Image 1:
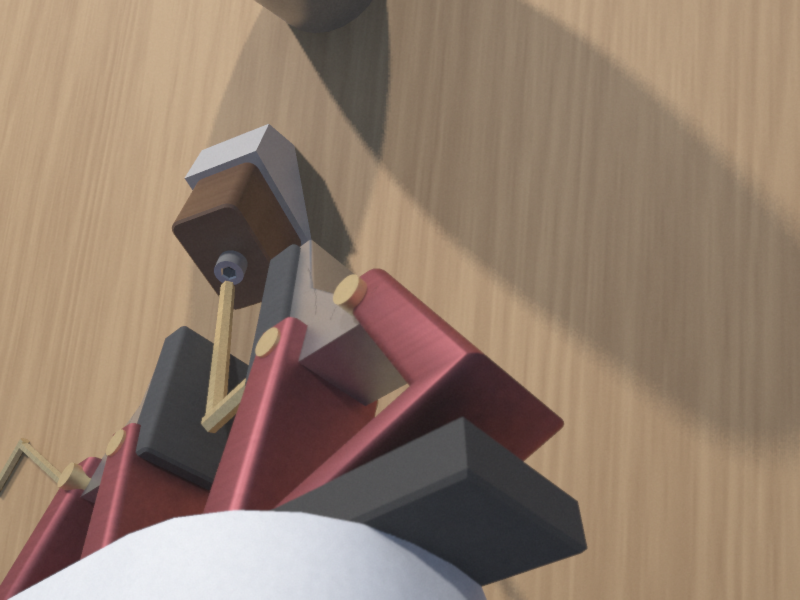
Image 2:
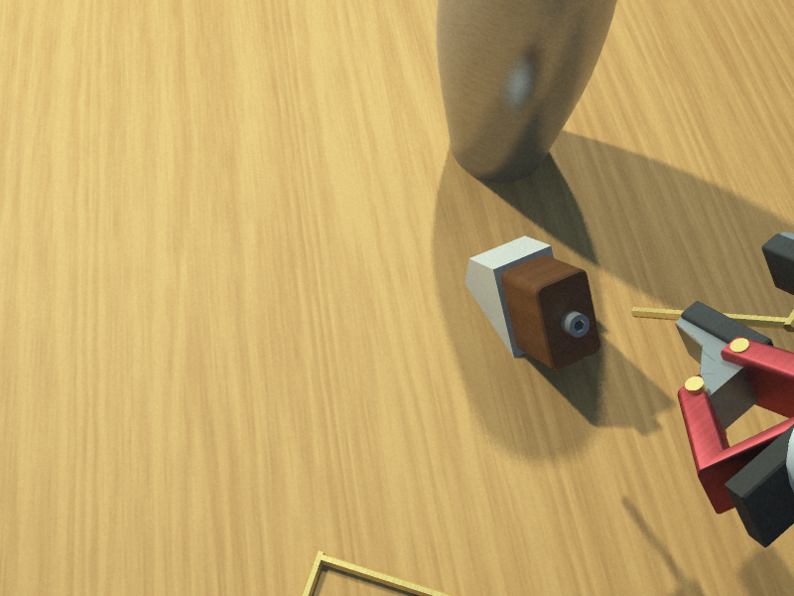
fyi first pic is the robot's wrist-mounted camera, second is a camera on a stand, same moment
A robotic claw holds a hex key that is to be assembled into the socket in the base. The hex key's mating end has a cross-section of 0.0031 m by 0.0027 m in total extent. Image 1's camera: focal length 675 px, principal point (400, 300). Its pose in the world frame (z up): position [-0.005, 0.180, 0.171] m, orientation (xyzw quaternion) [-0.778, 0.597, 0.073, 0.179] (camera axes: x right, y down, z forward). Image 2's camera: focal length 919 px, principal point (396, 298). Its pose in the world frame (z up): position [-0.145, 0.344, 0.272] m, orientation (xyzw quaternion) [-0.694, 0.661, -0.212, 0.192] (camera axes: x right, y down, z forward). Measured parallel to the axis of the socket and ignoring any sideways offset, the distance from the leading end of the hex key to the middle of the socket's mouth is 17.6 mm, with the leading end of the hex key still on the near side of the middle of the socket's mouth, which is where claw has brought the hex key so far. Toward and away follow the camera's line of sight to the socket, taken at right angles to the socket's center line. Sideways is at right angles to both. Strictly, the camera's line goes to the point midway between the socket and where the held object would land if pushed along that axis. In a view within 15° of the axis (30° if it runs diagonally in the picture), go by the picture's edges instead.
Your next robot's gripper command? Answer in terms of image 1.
Tilt the hex key's back end 6.8° left and 16.2° farther from the camera, pivoting on its tip. Roll it 18.4° clockwise, as seen from its back end. Move the hex key 1.0 mm left and 10.9 mm farther from the camera. Then guide it straight in.
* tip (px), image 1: (228, 286)
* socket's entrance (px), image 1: (228, 273)
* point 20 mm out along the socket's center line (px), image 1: (207, 324)
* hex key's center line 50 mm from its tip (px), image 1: (214, 421)
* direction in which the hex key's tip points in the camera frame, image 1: [-0.18, -0.44, 0.88]
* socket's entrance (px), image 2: (579, 325)
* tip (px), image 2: (633, 312)
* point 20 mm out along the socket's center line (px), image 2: (617, 344)
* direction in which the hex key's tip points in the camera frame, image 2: [-0.60, -0.05, 0.80]
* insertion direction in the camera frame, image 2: [-0.38, -0.25, 0.89]
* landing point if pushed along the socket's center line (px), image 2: (599, 297)
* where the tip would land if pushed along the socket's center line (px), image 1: (245, 242)
